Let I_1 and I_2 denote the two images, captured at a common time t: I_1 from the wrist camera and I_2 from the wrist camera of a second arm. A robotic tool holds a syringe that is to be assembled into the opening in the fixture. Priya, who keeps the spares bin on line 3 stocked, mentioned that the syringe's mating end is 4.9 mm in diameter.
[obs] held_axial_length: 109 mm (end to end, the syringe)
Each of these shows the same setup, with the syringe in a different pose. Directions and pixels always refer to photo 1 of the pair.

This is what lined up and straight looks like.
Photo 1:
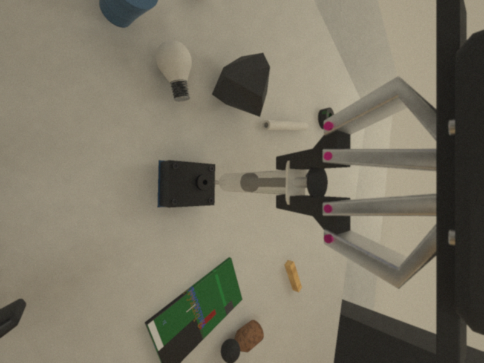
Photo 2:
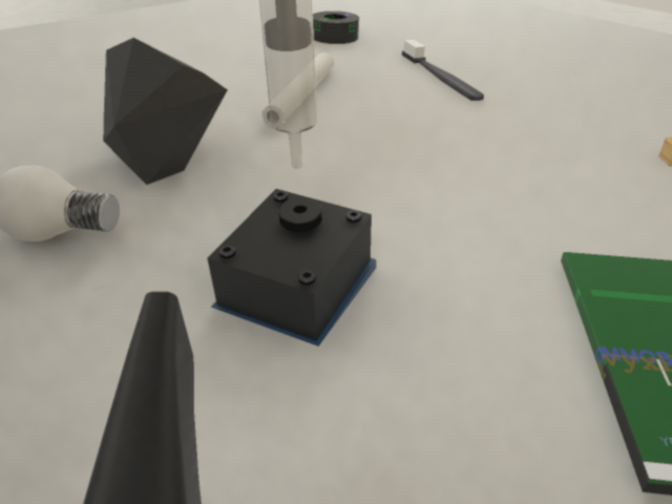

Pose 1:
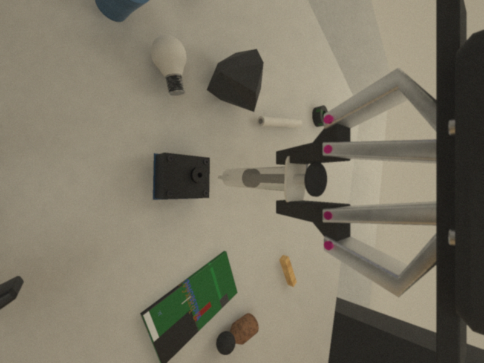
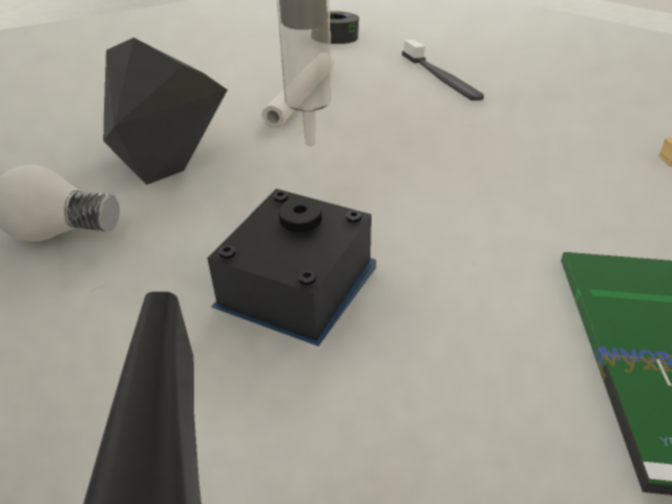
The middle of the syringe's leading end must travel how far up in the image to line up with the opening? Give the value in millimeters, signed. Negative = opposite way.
+3.2
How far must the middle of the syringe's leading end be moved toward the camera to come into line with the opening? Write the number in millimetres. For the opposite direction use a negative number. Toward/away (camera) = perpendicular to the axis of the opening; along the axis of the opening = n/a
+6.1
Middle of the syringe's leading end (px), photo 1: (219, 177)
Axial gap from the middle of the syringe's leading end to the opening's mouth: 26.9 mm

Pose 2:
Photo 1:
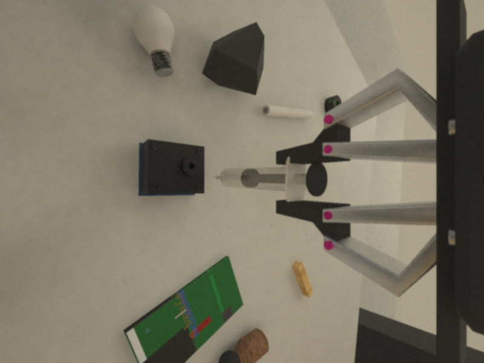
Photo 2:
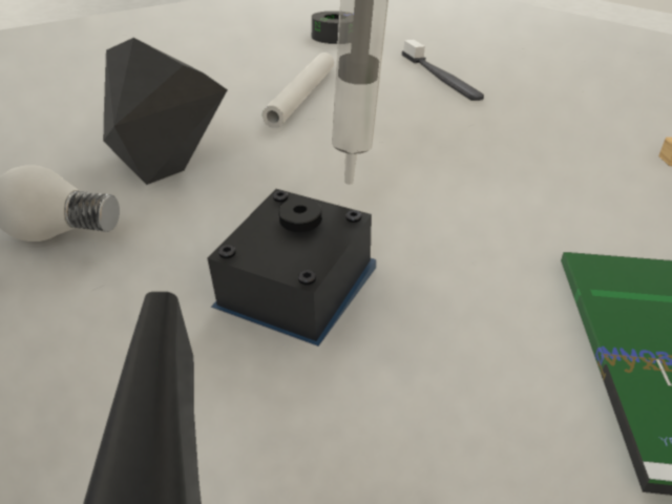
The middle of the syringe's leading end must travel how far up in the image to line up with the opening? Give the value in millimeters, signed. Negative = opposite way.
+14.5
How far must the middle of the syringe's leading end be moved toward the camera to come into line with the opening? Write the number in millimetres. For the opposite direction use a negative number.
+22.9
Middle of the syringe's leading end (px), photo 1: (216, 177)
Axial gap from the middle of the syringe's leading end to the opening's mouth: 0.3 mm

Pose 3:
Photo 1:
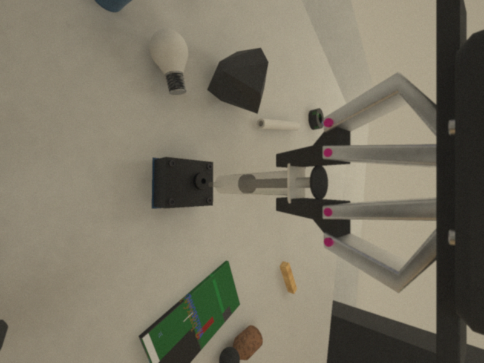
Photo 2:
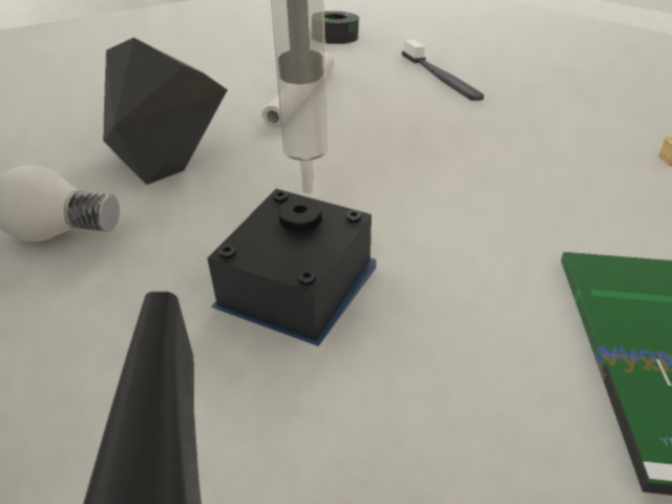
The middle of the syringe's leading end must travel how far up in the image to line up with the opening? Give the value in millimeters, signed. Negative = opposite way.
+3.6
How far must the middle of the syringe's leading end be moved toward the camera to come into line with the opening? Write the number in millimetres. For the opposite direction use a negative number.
+0.9
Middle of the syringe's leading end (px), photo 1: (210, 184)
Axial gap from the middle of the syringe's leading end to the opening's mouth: 9.2 mm

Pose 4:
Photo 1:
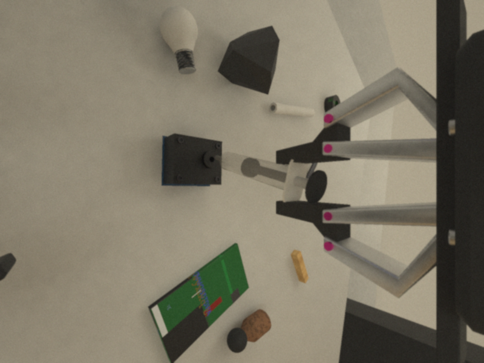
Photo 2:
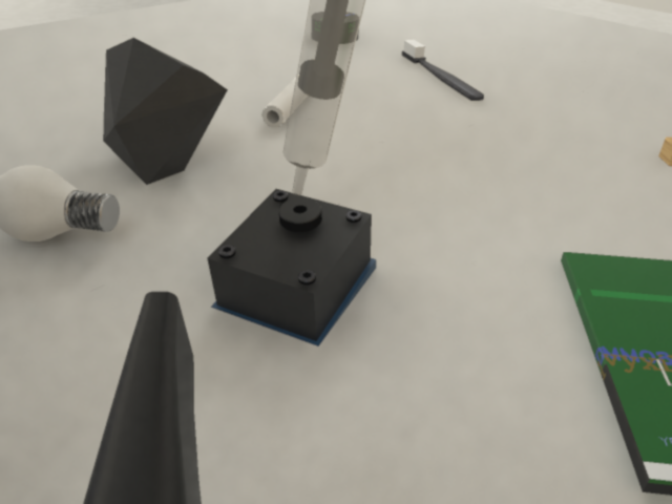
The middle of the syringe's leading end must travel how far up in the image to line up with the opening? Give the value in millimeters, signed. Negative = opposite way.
-1.0
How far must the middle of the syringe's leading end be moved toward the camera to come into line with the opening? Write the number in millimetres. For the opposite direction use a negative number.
+0.7
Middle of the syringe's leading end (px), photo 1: (216, 157)
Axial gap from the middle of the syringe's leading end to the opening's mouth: 7.5 mm
